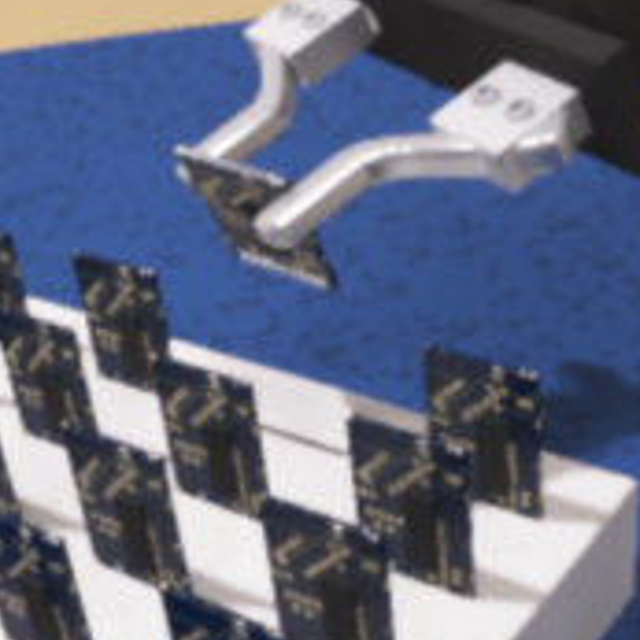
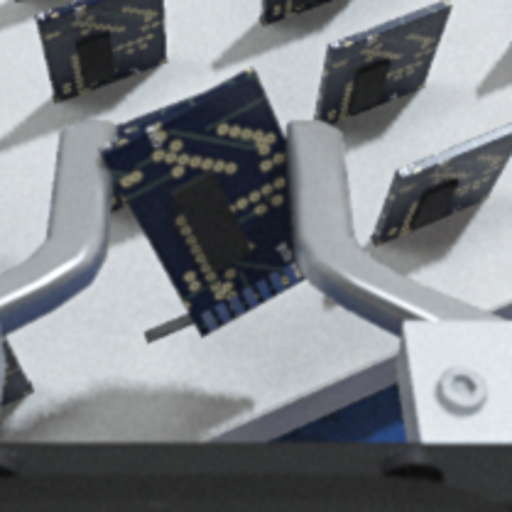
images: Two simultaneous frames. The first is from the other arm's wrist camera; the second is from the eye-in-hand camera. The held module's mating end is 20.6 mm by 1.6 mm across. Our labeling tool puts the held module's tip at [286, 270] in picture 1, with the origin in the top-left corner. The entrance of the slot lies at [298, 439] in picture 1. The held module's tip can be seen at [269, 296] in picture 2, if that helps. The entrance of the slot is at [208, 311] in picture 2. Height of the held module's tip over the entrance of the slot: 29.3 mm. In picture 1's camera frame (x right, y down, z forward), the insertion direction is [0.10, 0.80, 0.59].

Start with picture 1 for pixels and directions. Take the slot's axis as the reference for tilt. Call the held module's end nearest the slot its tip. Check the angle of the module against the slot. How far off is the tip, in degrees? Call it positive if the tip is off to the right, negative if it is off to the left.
+11°

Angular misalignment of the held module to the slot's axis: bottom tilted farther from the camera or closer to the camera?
farther

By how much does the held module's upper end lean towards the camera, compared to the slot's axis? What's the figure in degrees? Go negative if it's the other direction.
30

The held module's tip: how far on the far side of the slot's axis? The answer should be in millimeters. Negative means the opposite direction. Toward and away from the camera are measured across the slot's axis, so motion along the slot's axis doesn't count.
9.8

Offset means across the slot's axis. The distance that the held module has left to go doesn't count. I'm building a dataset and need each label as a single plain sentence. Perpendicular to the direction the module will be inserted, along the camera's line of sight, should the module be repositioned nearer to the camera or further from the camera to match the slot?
It should be repositioned nearer to the camera.

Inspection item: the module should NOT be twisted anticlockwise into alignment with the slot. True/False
True

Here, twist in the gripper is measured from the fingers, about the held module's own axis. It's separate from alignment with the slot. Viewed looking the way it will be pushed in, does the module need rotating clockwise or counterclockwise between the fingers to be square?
clockwise

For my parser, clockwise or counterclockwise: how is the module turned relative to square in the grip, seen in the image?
counterclockwise
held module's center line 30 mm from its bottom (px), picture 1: [237, 178]
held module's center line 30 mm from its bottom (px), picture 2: [189, 133]
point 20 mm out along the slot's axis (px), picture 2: [209, 271]
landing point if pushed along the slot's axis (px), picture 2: [259, 352]
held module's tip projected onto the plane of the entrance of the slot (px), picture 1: [305, 407]

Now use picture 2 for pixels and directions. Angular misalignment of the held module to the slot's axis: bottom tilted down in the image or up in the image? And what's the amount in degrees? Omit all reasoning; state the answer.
down, 23 degrees

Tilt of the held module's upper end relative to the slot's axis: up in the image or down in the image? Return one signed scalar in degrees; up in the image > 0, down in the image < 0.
23

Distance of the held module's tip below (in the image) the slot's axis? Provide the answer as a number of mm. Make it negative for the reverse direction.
6.2

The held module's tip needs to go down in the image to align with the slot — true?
no

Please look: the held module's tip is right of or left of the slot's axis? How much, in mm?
right, 7.8 mm
